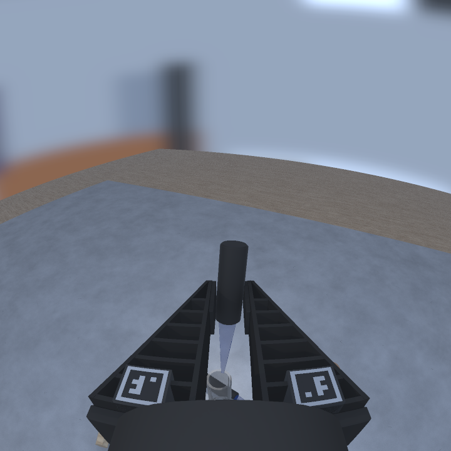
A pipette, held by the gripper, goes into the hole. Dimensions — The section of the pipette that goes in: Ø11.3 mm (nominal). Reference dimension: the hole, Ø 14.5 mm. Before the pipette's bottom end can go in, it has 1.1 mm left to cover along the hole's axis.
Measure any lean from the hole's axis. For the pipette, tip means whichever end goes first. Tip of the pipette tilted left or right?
Left

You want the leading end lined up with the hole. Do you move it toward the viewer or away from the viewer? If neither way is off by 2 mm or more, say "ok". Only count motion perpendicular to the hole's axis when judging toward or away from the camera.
Toward

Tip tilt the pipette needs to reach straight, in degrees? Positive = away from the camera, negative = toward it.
+14.0°

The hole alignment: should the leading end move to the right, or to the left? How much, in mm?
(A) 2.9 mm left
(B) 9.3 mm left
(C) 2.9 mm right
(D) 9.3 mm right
A

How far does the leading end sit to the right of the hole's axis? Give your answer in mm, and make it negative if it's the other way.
2.9
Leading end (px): (222, 372)
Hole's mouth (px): (218, 379)
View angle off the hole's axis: 29.5 deg
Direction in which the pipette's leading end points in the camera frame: [-0.07, 0.98, 0.20]
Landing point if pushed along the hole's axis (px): (222, 372)
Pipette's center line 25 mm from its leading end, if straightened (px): (222, 352)
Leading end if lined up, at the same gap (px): (218, 378)
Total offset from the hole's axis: 6.1 mm
